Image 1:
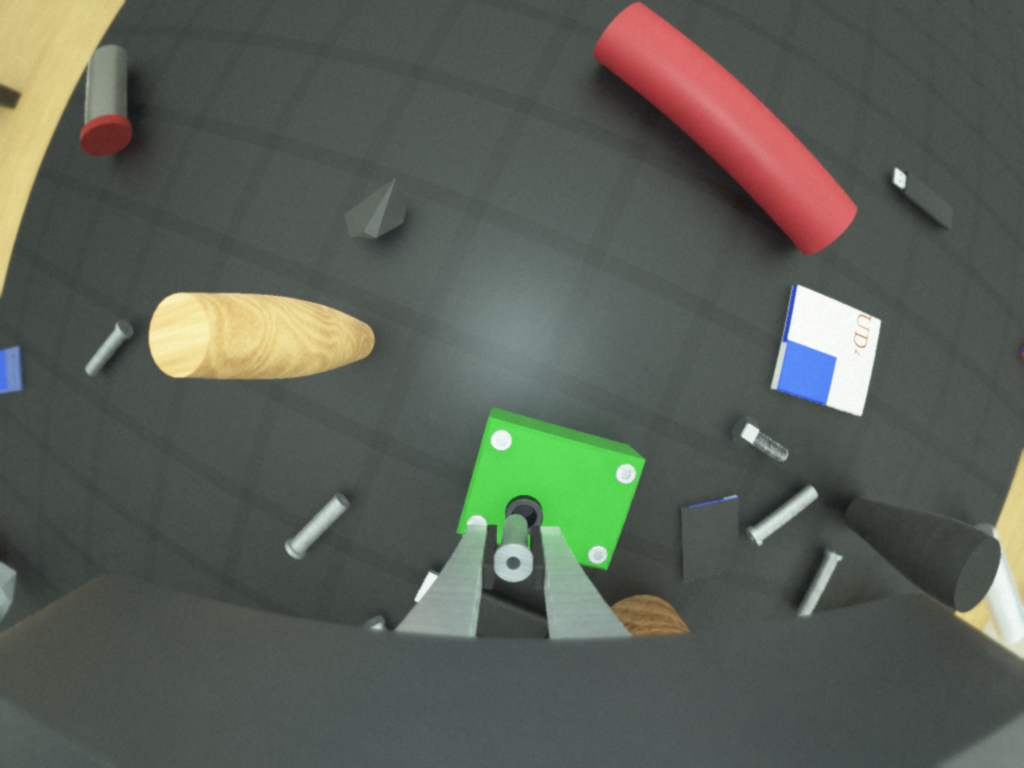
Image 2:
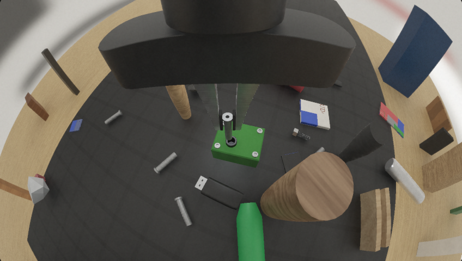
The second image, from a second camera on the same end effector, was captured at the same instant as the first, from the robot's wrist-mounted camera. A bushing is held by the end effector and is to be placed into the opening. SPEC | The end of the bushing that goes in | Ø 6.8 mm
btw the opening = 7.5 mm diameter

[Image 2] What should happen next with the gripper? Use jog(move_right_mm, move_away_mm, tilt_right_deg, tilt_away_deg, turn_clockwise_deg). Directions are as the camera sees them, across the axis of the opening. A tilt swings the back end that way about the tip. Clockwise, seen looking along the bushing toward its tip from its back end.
jog(2.5, -0.2, 1, -5, 0)
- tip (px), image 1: (515, 525)
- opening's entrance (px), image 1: (524, 517)
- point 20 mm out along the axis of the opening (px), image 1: (525, 543)
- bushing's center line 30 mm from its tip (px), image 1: (513, 560)
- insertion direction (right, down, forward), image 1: [0.01, -0.07, 1.00]
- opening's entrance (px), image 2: (231, 140)
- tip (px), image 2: (228, 137)
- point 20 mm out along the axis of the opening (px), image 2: (231, 131)
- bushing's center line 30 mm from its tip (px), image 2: (227, 118)
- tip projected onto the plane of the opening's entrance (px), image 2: (228, 140)
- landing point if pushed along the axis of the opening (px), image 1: (515, 517)
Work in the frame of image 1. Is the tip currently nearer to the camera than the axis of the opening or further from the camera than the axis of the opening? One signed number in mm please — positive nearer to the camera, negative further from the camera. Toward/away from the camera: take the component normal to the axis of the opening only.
0.3
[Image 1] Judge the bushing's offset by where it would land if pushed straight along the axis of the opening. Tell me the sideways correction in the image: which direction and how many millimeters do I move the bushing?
Right, 2.5 mm
